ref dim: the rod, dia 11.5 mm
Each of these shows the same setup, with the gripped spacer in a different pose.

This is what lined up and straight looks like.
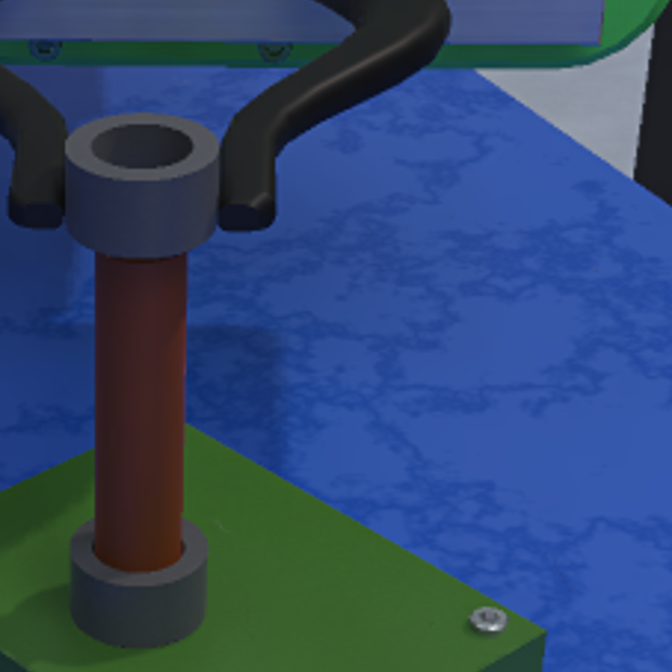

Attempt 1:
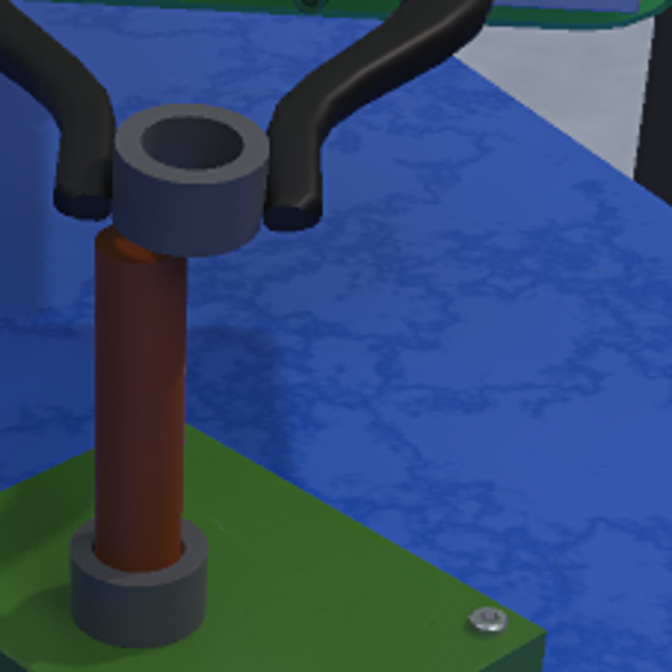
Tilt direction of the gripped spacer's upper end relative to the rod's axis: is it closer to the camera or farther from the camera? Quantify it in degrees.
Closer, 5°
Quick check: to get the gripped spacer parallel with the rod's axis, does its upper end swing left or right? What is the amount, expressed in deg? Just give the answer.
Left, 3°
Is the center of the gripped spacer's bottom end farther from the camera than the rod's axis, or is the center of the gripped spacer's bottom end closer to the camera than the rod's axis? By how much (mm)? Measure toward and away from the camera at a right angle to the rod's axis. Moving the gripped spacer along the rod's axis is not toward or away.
Farther, 1.1 mm
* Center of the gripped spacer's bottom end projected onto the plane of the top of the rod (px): [186, 237]

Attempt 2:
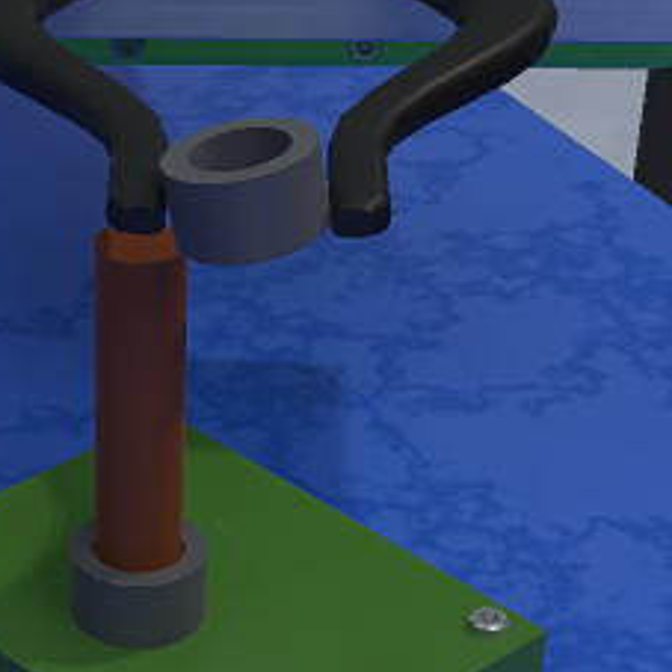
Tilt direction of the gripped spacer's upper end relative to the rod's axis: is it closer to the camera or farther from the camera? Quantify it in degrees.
Farther, 3°
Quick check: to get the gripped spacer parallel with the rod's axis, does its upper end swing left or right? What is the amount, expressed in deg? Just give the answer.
Right, 11°
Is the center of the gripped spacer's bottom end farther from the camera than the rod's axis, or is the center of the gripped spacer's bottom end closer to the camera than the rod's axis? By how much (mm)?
Closer, 10.2 mm
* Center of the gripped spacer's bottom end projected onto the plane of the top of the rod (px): [251, 282]

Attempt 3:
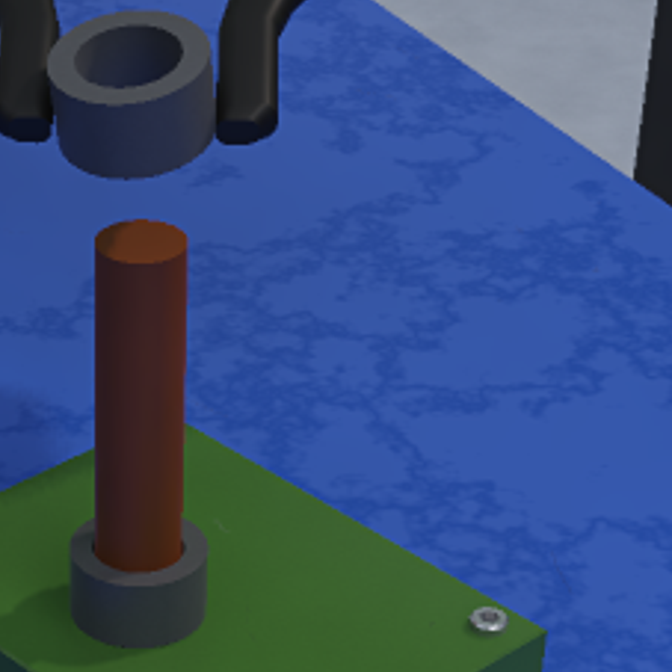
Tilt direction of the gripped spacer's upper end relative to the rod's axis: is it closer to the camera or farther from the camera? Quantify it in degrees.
Closer, 10°
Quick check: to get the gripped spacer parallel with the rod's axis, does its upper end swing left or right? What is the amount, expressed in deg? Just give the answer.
Right, 6°
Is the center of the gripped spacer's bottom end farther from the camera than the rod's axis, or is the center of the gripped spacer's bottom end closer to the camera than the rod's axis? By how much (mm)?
Closer, 8.4 mm
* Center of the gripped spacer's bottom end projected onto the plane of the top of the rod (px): [136, 274]

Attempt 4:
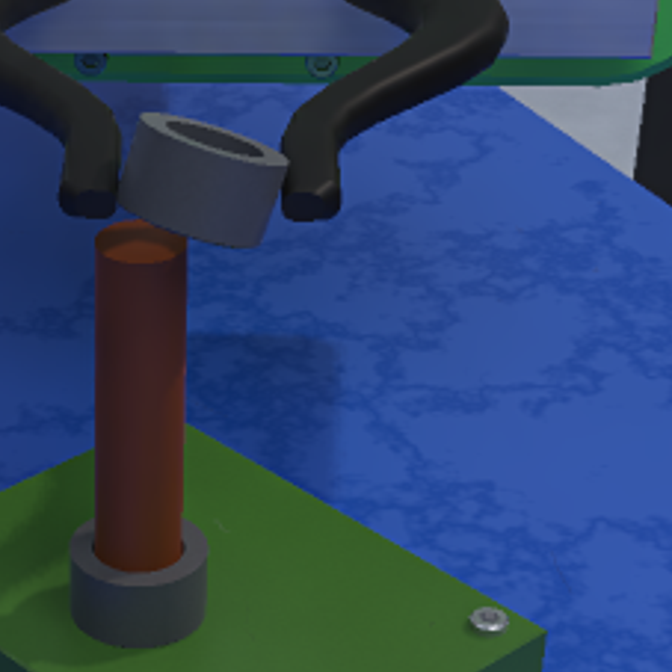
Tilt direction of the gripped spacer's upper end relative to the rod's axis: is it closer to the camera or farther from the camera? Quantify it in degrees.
Farther, 15°
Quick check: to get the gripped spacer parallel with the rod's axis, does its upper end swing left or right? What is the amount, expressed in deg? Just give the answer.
Left, 17°
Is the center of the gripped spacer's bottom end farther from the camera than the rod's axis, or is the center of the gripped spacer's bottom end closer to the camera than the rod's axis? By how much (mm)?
Closer, 3.8 mm
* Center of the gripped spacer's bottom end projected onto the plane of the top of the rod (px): [187, 256]

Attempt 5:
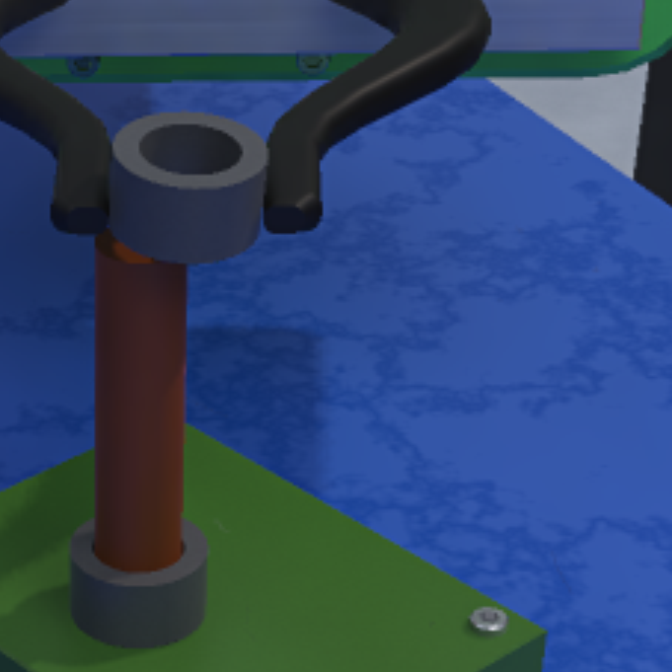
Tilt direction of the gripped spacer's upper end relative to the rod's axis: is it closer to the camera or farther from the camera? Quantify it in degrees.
Closer, 3°
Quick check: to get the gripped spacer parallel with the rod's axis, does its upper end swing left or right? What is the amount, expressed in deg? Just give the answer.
Left, 3°
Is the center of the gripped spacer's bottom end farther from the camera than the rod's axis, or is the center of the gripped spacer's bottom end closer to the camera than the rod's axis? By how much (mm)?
Closer, 0.6 mm
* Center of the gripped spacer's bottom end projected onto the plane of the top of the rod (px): [183, 243]

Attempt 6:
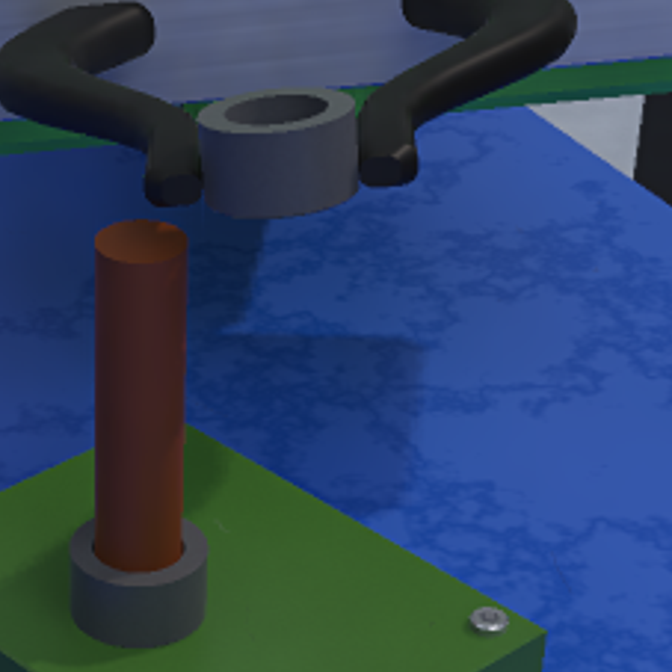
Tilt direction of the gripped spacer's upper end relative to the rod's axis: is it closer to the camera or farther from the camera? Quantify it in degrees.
Farther, 9°
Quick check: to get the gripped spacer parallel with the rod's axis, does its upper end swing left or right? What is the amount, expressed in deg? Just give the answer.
Right, 6°
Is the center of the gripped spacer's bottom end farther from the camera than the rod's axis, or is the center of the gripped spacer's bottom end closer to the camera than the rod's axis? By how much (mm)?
Closer, 2.0 mm
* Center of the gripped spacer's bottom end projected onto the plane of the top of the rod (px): [279, 250]

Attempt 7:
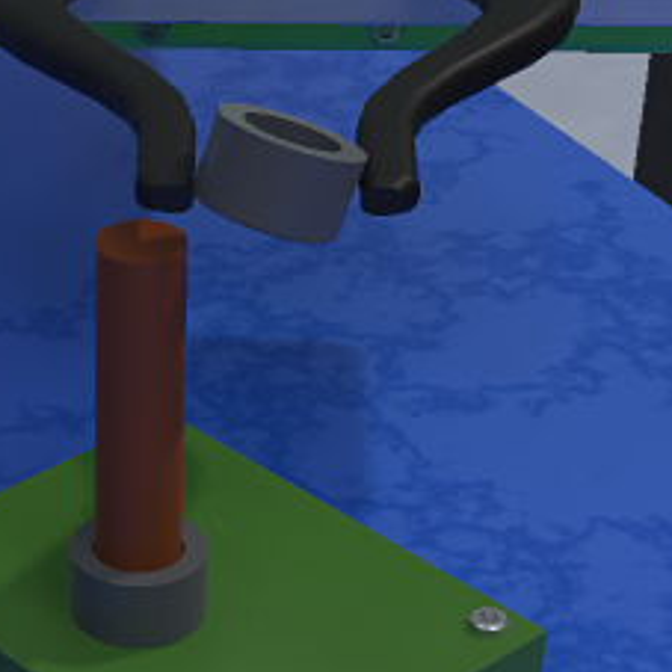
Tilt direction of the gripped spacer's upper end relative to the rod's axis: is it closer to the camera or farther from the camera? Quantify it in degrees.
Farther, 13°
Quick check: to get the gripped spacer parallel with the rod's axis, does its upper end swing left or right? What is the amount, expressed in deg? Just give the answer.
Left, 17°
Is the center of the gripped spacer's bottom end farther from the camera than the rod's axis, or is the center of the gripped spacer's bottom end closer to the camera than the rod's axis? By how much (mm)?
Closer, 4.0 mm
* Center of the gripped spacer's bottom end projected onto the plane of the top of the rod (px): [261, 258]
